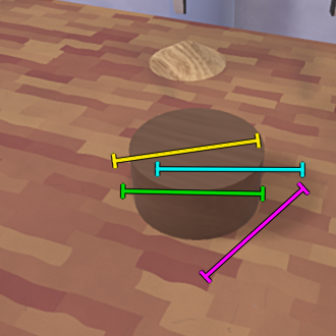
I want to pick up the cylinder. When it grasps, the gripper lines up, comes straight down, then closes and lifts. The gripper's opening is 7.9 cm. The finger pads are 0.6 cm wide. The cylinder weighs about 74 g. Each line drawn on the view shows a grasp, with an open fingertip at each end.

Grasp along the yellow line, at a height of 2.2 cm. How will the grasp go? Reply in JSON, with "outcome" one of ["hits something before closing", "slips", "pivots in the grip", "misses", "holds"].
{"outcome": "holds"}
